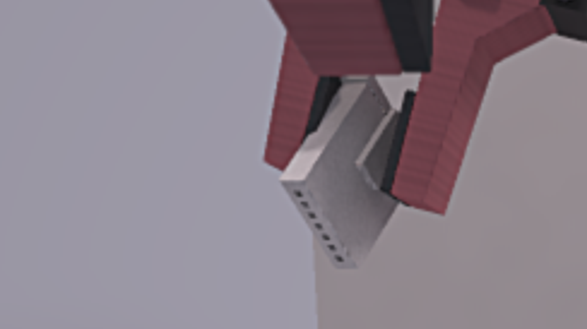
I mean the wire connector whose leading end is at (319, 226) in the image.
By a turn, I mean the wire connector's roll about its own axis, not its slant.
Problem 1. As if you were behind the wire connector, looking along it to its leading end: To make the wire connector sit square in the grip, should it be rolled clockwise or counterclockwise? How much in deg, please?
Counterclockwise, 26.0 deg
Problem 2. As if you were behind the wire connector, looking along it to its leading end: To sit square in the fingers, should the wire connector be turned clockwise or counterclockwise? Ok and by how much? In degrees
Counterclockwise, 26.0 deg
